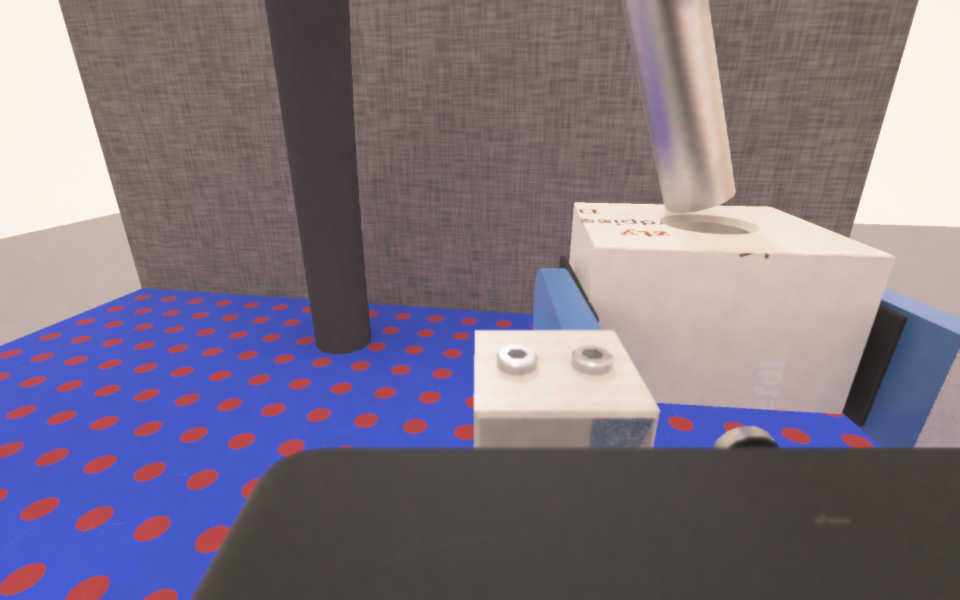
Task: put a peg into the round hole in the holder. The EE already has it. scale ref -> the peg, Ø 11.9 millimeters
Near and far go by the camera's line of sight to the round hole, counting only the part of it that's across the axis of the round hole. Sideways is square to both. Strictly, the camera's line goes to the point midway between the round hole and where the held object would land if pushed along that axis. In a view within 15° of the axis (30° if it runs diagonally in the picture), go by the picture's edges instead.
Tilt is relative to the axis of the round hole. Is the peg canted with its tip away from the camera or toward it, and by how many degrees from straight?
Tip away from the camera, 13°
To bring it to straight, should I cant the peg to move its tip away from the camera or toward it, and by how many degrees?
Tip toward the camera, 13°
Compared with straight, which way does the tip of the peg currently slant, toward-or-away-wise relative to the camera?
Away from the camera
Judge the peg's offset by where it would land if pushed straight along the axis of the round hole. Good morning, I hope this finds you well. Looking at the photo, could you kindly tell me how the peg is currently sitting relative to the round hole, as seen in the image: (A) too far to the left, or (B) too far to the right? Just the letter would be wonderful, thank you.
A
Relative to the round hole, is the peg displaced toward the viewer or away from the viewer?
Away from the viewer
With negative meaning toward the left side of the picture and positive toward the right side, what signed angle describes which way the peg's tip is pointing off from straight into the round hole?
+17°
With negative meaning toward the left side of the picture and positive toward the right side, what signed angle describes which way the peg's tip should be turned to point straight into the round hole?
-17°
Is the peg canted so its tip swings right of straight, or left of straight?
Right
